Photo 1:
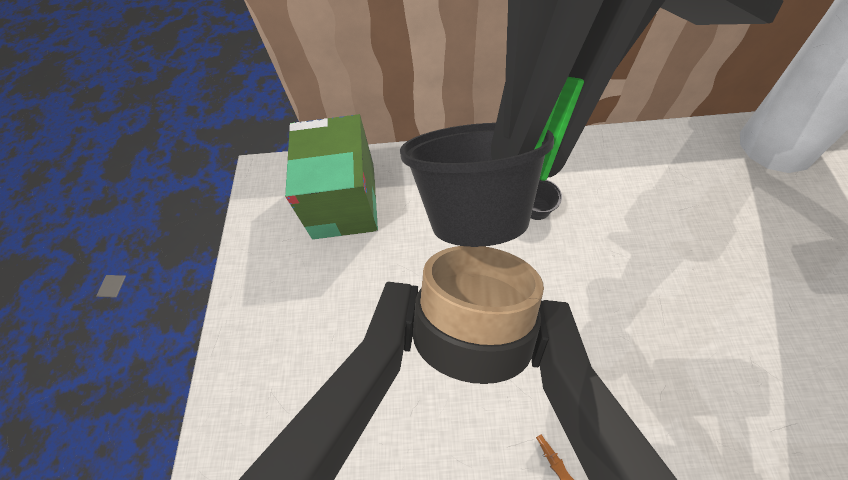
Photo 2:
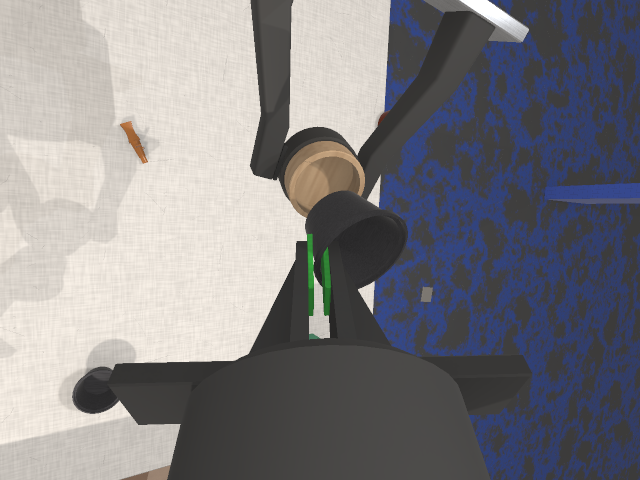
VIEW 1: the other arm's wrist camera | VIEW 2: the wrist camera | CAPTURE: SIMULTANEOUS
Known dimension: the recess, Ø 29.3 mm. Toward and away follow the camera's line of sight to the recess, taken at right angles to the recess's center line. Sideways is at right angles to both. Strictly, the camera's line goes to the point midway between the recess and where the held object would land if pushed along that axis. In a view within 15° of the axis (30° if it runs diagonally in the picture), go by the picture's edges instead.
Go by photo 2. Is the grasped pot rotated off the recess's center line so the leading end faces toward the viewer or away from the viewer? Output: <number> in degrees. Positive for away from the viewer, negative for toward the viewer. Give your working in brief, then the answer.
Leading end at (334, 218)
20 mm back along its center line: (358, 249)
If it were straight, that would be at (350, 247)
The difference has a component of 5.9 px away from the viewer
At about 1.93 px/mm, that's 5.9 / 1.93 = 3.1 mm
Its back end leans asin(3.1 / 20) = 9° that way, so its leading end points toward the viewer
Final answer: -9
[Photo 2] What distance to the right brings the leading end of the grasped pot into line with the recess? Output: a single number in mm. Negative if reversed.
3.3
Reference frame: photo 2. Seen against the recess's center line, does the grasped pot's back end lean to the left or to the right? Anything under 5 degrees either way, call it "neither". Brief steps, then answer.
Leading end at (334, 218)
20 mm back along its center line: (358, 249)
If it were straight, that would be at (350, 247)
The difference has a component of 6.4 px to the right
At about 2.68 px/mm, that's 6.4 / 2.68 = 2.4 mm
Its back end leans asin(2.4 / 20) = 7° that way, so its leading end points to the left
Final answer: right
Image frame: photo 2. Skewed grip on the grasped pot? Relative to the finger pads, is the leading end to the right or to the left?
left
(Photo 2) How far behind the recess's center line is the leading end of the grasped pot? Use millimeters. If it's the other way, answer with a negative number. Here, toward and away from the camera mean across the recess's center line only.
6.2
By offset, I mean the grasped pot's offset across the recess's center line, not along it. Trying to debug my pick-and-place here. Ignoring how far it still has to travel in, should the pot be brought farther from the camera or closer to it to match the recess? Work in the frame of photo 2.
Closer
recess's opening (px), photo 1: (483, 274)
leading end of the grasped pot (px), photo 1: (479, 223)
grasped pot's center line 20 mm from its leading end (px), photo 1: (475, 154)
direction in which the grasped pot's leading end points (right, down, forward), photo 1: [0.12, 0.88, 0.45]
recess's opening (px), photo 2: (327, 188)
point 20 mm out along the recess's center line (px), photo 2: (342, 213)
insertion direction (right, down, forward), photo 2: [-0.26, -0.60, 0.76]
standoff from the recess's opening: 12.6 mm
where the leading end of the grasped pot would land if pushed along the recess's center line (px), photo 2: (326, 202)
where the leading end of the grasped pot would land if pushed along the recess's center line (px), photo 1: (474, 261)
